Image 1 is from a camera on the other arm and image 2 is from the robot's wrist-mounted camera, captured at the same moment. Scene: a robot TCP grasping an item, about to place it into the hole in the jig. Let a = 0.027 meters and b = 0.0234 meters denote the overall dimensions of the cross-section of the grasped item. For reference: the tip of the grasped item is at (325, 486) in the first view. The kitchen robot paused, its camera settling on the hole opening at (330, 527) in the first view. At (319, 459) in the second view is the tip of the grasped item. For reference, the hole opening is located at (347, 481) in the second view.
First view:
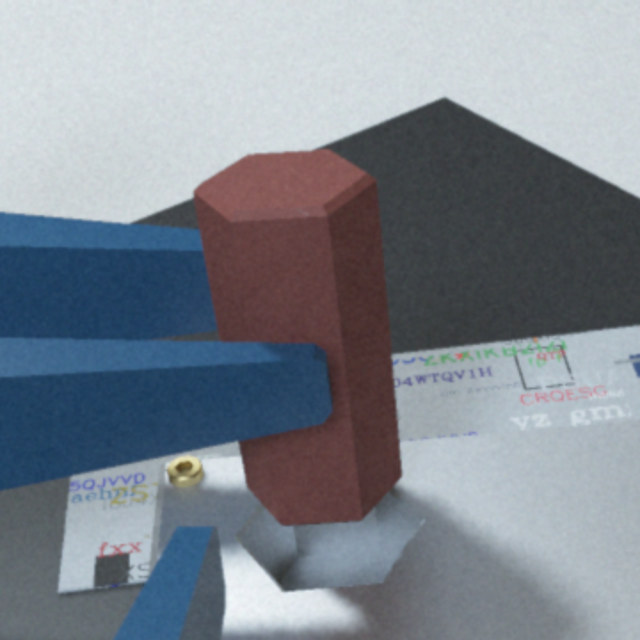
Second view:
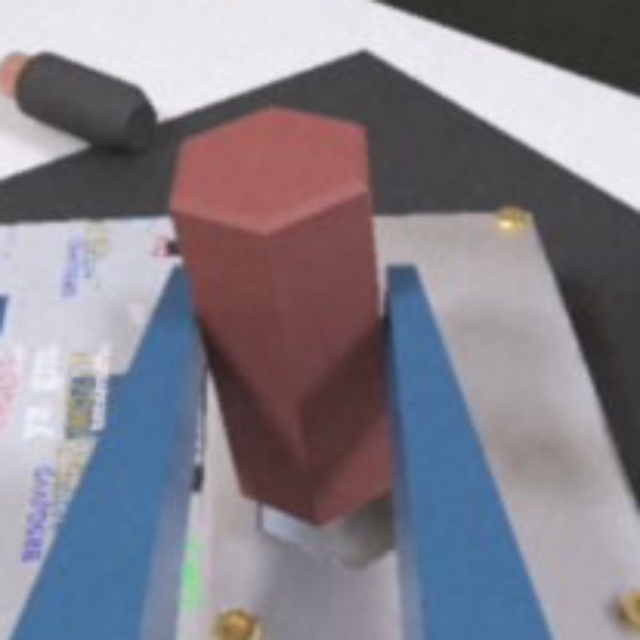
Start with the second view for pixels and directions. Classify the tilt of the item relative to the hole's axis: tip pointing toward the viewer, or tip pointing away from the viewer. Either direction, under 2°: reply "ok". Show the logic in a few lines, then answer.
If it were straight, the item would be seen about 40° from end-on
It's seen about 40° from end-on
Its rear end leans 40 - 40 = 0°
Answer: ok
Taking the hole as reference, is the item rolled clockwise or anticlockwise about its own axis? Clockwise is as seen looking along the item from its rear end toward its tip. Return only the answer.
clockwise
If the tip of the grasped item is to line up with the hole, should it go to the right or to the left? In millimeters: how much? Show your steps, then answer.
Tip at (319, 459), hole at (347, 481)
Gap along the axis ≈ 5.7 mm
Pushed straight in, it lands at (319, 483)
Its miss has a component of 27.8 px to the left
Scale that way ≈ 6.34 px/mm
Offset = 27.8 / 6.34 = 4.4 mm
Answer: right, 4.4 mm
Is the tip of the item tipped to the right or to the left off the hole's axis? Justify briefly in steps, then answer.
Tip at (319, 459)
50 mm back along its center line: (274, 197)
If it were straight, that would be at (320, 193)
The difference has a component of 44.9 px to the left
At about 8.08 px/mm, that's 44.9 / 8.08 = 5.6 mm
Its rear end leans asin(5.6 / 50) = 6° that way, so its tip points to the right
Answer: right
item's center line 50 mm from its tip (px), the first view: (288, 215)
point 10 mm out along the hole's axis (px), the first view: (324, 484)
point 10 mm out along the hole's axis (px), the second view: (348, 438)
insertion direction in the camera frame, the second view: [0.00, 0.78, 0.62]
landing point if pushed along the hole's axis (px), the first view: (328, 510)
